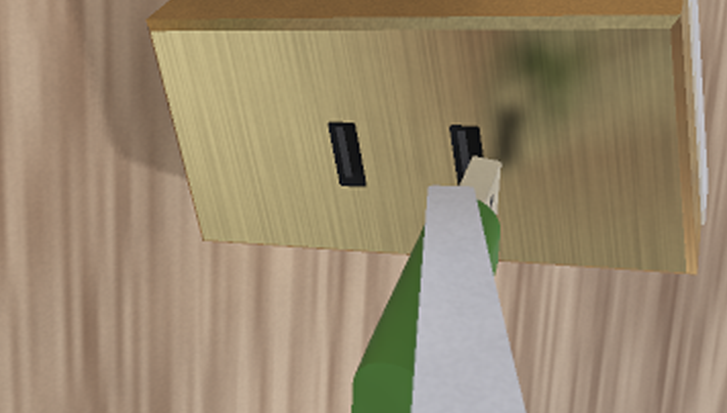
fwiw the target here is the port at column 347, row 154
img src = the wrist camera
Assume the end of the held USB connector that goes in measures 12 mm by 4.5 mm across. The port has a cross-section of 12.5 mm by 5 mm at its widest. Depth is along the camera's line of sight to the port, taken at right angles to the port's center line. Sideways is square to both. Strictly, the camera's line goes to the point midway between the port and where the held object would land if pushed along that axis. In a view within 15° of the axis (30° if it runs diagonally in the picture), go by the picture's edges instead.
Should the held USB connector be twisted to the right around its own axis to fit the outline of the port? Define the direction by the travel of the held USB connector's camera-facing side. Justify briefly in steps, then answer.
Across its tip, its midline runs from (470, 187) to (498, 193)
Matched to the port, that would run from (470, 190) to (498, 191)
So it's rolled about 11° to the right
=> no
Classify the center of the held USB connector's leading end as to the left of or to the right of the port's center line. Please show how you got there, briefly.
Tip at (484, 190), port at (347, 154)
Gap along the axis ≈ 7.6 mm
Pushed straight in, it lands at (495, 163)
Its miss has a component of 135.0 px to the right
Scale that way ≈ 6.14 px/mm
Offset = 135.0 / 6.14 = 22.0 mm
=> right
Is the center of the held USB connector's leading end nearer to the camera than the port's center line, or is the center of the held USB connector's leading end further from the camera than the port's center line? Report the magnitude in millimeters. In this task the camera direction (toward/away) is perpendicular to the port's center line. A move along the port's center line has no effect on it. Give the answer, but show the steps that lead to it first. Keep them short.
Tip at (484, 190), port at (347, 154)
Gap along the axis ≈ 7.6 mm
Pushed straight in, it lands at (495, 163)
Its miss has a component of 64.1 px nearer to the camera
Scale that way ≈ 4.94 px/mm
Offset = 64.1 / 4.94 = 13.0 mm
=> 13.0 mm nearer
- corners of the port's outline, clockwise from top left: (327, 121), (355, 122), (367, 187), (339, 186)
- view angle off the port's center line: 39°
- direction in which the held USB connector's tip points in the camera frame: [0.28, -0.37, 0.89]
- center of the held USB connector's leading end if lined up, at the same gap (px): (330, 180)
